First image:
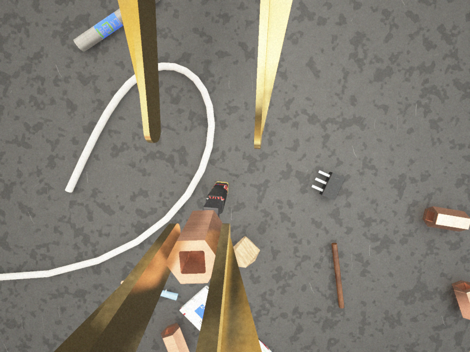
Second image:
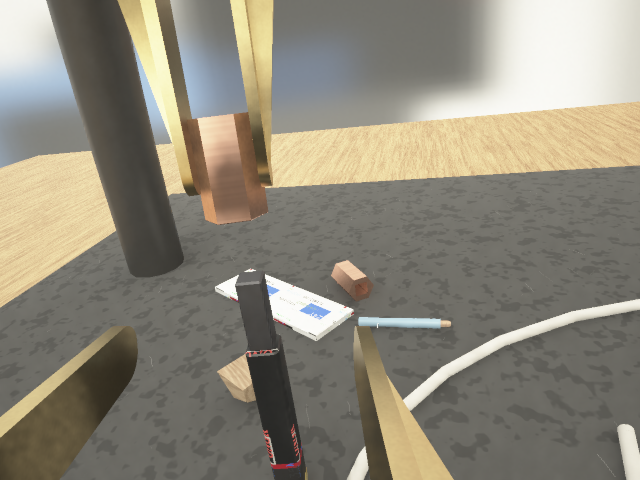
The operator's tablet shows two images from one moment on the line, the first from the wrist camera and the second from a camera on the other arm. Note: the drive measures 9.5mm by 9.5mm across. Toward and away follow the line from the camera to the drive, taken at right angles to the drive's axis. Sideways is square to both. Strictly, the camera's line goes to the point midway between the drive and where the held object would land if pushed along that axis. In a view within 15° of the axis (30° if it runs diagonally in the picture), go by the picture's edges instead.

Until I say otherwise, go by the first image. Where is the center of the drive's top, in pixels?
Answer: [209, 215]

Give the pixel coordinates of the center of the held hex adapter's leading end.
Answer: [204, 227]

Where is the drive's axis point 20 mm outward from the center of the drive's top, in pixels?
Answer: [205, 225]

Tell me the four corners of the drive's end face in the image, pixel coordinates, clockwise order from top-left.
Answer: [203, 208], [217, 209], [215, 222], [202, 221]

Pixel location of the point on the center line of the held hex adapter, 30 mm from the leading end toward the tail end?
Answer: [193, 258]

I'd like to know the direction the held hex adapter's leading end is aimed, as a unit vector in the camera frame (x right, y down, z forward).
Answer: [0.00, -0.22, 0.98]

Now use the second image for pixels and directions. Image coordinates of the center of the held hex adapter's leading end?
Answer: [237, 216]

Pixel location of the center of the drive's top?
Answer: [249, 276]

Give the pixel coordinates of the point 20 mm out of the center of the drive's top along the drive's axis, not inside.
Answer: [238, 225]

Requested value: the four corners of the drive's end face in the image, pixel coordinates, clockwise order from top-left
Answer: [240, 272], [262, 270], [258, 280], [236, 283]

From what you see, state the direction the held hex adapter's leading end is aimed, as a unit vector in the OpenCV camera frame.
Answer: [0.12, 0.95, 0.29]

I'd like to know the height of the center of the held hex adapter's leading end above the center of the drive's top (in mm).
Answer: 23.3 mm

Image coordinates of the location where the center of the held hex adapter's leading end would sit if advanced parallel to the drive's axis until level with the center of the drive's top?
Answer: [249, 276]

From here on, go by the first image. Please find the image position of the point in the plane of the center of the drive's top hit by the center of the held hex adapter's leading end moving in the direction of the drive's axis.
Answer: [209, 215]

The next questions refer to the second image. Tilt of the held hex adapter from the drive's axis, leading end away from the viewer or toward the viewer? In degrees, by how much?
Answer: Toward, 6 deg

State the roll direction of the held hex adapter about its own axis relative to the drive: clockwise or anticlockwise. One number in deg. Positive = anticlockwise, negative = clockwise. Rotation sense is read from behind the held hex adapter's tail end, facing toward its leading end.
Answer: 7

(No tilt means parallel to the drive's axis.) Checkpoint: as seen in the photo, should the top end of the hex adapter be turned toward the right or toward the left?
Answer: left

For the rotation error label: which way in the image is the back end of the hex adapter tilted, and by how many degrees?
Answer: Right, 2°
